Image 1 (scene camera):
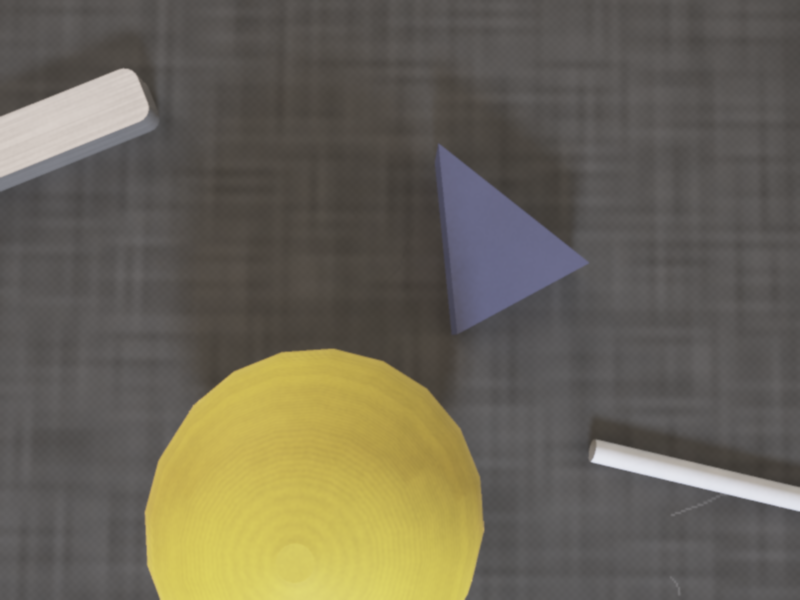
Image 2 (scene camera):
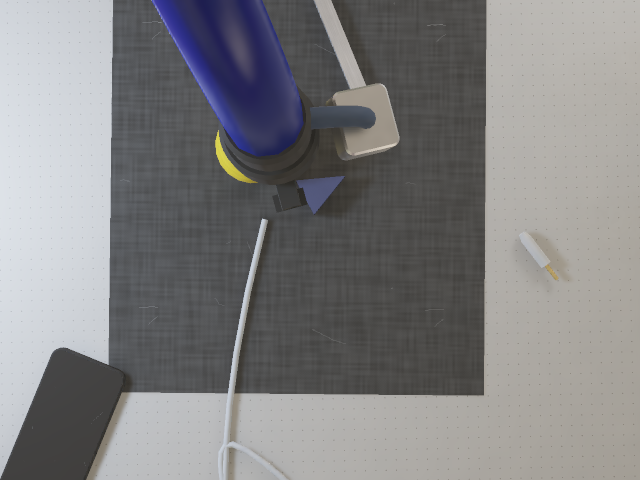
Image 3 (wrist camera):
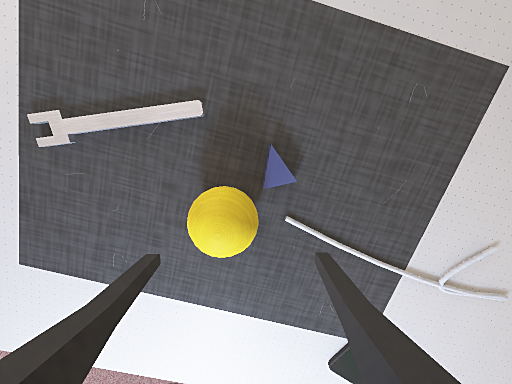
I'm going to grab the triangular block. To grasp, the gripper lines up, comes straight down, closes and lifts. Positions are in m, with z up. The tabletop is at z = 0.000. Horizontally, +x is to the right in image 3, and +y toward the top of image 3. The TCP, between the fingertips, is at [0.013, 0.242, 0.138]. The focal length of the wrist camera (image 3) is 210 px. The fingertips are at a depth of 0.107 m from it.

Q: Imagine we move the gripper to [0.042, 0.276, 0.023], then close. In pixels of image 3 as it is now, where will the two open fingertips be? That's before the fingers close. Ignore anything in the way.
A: [236, 164] and [315, 163]

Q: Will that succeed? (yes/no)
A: no
